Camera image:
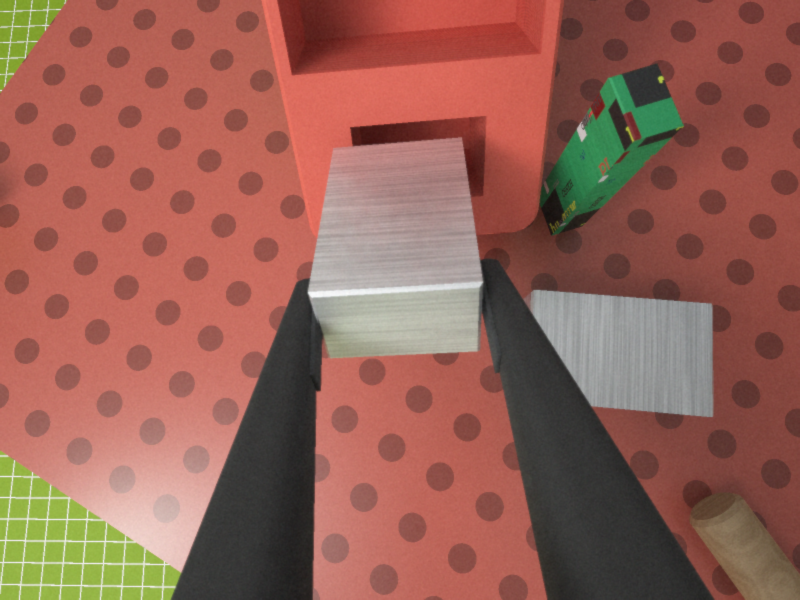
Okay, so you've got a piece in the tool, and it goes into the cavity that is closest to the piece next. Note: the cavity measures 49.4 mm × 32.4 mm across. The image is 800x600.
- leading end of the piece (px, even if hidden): (400, 175)
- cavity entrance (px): (419, 163)
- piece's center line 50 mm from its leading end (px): (399, 267)
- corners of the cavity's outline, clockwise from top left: (349, 127), (486, 115), (483, 196), (360, 205)
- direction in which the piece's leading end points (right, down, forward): [0.01, -0.73, 0.68]
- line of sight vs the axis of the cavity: 26°
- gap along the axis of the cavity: 6.0 mm

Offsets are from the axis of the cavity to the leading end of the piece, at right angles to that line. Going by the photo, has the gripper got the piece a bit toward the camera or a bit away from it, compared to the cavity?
A bit away from the camera, 1.3 mm.

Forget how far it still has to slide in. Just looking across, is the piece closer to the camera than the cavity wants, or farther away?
farther away

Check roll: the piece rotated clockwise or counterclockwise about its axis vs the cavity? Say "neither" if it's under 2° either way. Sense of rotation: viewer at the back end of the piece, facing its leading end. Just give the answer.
neither

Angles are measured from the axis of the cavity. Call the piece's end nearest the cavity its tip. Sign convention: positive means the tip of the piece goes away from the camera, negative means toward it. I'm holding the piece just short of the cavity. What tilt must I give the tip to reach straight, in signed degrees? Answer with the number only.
6

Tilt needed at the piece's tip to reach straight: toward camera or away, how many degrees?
Away, 6°

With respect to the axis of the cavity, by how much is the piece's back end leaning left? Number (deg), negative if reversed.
3
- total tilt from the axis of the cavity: 7°
